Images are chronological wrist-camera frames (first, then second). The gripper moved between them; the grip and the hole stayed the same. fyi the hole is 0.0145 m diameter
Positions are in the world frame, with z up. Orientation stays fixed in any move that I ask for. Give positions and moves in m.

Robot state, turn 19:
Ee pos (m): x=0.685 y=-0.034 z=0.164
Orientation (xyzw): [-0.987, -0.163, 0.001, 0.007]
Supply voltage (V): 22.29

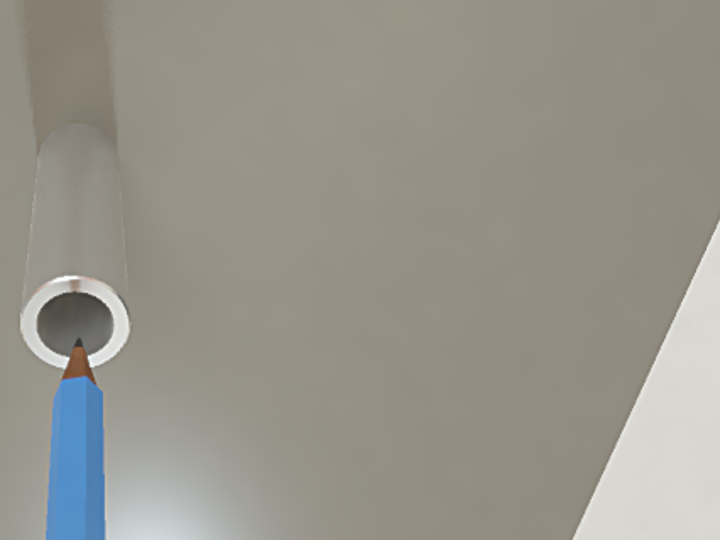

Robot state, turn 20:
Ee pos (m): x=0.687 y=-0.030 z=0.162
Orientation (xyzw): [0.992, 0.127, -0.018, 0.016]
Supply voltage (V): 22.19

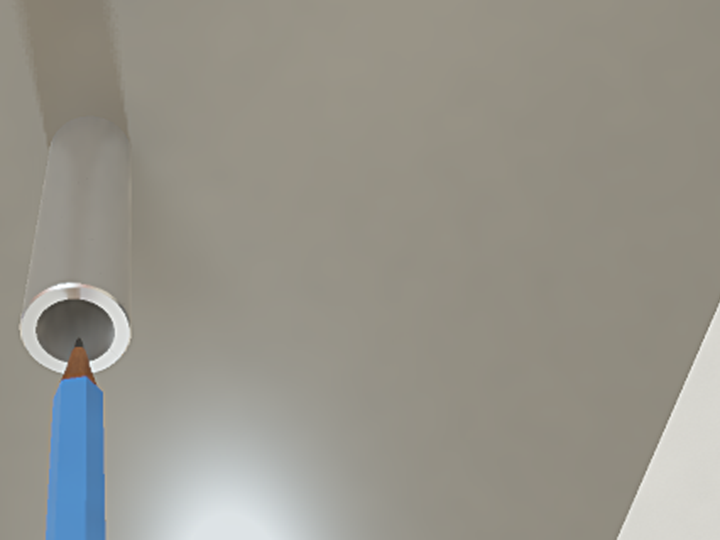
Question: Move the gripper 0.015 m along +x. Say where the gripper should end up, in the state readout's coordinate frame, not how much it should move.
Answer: x=0.702 y=-0.030 z=0.162
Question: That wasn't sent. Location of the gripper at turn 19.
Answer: x=0.685 y=-0.034 z=0.164
